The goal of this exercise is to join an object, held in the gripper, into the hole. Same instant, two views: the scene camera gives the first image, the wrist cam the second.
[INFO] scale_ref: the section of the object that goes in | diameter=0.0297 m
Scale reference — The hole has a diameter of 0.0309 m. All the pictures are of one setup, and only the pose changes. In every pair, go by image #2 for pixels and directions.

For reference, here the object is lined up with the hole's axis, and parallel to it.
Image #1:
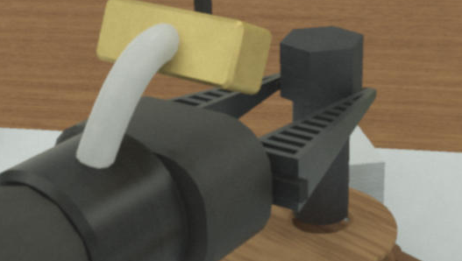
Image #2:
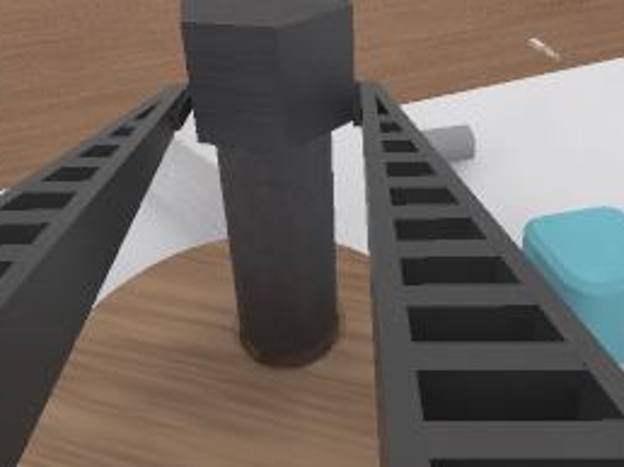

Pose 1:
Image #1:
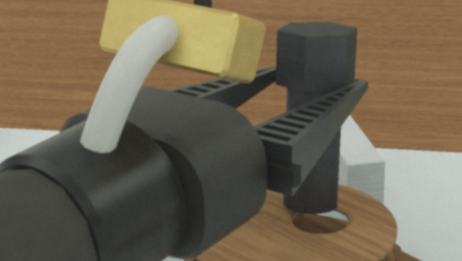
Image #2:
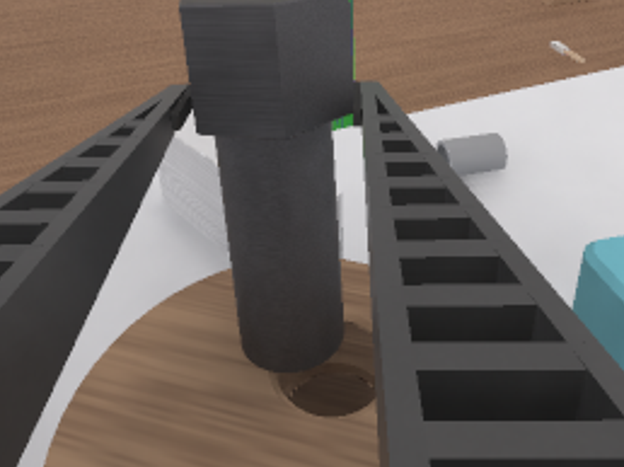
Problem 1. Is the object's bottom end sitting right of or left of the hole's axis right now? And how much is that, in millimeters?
left, 10.5 mm
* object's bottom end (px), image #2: (292, 332)
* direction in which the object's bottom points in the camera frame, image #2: [0.05, 0.95, 0.30]

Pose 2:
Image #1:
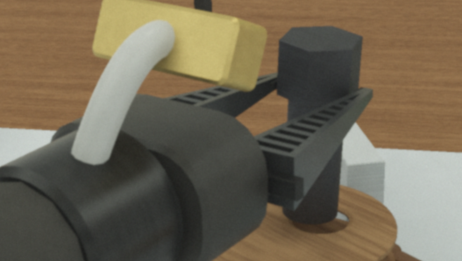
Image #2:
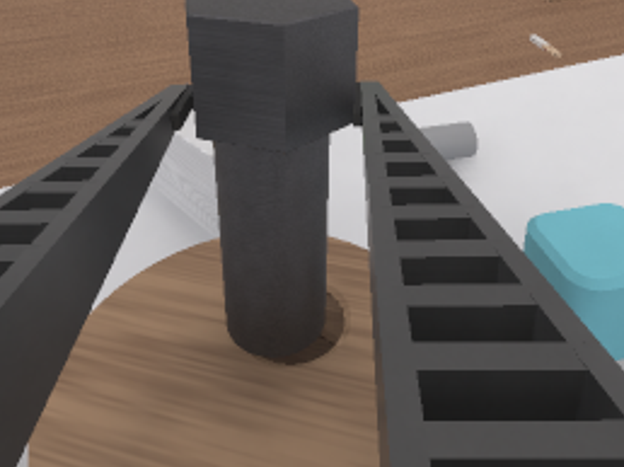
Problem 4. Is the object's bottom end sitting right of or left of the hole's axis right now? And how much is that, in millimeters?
left, 5.4 mm
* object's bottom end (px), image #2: (276, 315)
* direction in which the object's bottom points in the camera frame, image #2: [-0.02, 0.92, 0.40]

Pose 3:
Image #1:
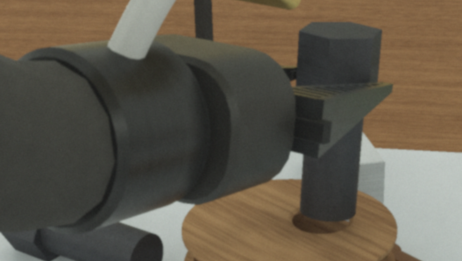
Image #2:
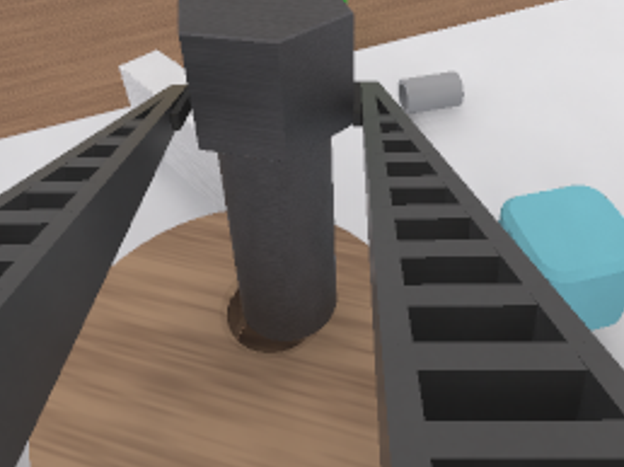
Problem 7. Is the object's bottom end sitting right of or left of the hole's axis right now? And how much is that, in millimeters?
right, 5.1 mm
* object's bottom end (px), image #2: (289, 298)
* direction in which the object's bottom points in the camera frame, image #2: [0.02, 0.87, 0.49]
